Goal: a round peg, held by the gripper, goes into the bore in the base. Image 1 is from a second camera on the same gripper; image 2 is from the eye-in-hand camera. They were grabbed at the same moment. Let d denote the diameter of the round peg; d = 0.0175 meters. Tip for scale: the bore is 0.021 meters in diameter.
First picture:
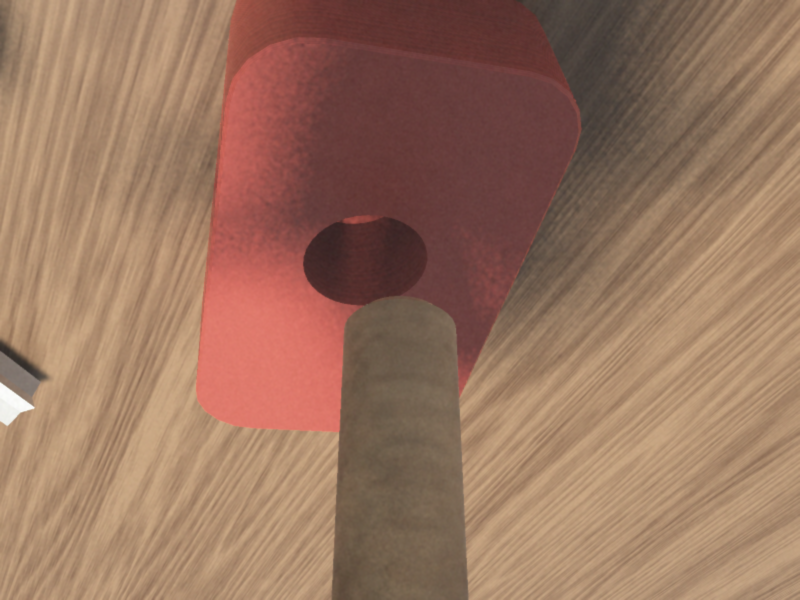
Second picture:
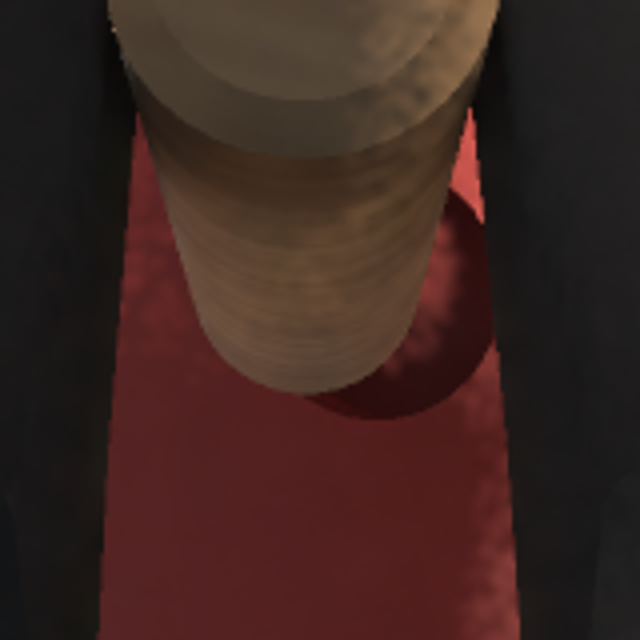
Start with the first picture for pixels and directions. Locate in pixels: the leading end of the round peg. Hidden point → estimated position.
[400, 321]
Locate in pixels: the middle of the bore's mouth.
[365, 262]
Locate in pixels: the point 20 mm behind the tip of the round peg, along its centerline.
[400, 436]
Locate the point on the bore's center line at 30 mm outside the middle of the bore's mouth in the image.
[382, 407]
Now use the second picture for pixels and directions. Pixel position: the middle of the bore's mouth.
[375, 289]
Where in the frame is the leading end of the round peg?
[306, 280]
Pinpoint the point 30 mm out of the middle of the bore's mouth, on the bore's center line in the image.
[342, 272]
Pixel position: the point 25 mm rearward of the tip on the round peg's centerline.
[305, 211]
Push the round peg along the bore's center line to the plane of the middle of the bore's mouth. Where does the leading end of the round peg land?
[323, 287]
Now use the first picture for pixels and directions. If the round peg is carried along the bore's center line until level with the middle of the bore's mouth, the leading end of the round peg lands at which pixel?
[391, 261]
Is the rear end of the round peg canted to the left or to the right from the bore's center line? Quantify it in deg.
Left, 7°
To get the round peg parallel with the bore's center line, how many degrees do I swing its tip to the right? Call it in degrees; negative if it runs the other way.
-7
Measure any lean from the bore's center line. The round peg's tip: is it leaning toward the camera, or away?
toward
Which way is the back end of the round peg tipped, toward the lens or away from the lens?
Away from the lens
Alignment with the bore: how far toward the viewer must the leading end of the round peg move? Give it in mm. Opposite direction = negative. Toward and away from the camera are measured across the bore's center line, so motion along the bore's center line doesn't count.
0.5
